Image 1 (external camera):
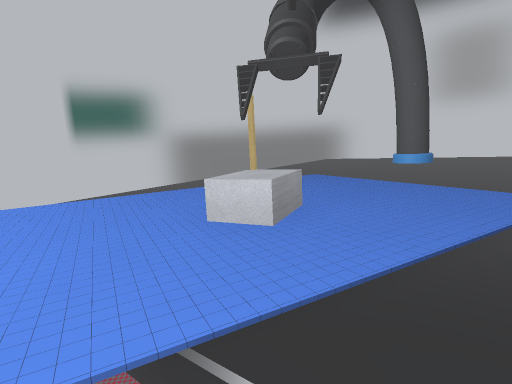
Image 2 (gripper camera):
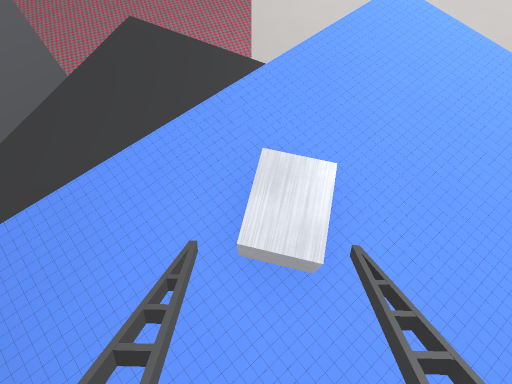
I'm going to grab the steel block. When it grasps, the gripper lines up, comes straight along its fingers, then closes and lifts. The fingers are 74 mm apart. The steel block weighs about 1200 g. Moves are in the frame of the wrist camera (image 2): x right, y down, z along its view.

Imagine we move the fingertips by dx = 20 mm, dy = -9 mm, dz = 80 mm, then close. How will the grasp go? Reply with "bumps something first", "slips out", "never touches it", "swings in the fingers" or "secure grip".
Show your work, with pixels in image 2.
Open fingertips: (244, 215) and (342, 217)
Their height above the table: 20 mm
Way in: a finger hits the steel block at (238, 238).
Answer: bumps something first

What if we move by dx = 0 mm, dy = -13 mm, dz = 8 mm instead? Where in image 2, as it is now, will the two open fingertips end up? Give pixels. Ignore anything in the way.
(200, 217) and (345, 221)

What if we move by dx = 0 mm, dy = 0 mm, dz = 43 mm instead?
(210, 233) and (329, 237)

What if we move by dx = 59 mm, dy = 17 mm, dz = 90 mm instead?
(295, 247) and (389, 249)

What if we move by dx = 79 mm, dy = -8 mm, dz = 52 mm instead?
(333, 219) and (445, 222)

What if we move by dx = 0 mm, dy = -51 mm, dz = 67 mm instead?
(216, 157) and (320, 160)

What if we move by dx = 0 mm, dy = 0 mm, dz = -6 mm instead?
(195, 248) and (354, 253)

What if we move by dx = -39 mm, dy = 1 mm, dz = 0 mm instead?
(117, 248) and (270, 252)

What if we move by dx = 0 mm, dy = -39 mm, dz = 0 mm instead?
(197, 165) and (350, 169)
